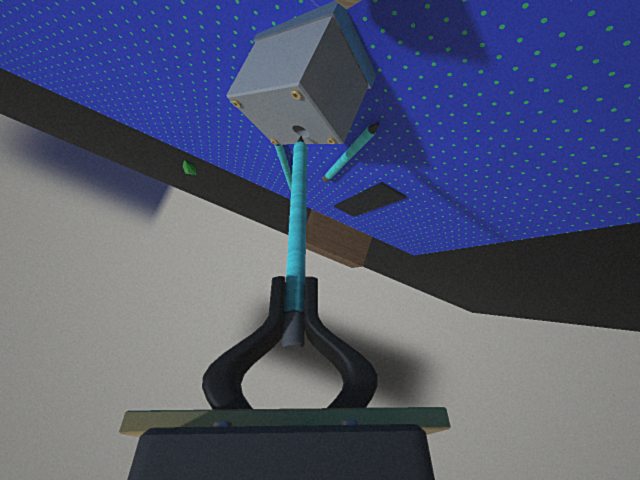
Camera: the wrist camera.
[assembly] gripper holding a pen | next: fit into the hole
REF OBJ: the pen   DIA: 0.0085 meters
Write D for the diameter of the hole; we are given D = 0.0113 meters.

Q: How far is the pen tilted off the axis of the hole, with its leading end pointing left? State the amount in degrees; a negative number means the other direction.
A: +13
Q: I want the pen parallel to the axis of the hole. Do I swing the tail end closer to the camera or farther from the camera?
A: farther
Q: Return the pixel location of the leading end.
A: (301, 136)
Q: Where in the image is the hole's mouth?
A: (300, 131)
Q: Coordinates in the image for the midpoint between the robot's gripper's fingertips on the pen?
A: (295, 283)
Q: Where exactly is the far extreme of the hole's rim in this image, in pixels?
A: (298, 135)
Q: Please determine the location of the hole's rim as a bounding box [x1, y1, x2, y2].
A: [292, 125, 308, 137]
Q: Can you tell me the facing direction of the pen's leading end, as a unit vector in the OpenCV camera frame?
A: [-0.02, -0.80, 0.60]
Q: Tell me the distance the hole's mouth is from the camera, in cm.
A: 20.7 cm
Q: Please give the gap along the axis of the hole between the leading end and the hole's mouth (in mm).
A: 2.9 mm
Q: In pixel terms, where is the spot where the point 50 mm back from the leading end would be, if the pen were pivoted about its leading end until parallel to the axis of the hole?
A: (268, 204)
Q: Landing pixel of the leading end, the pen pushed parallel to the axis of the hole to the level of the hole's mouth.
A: (302, 132)
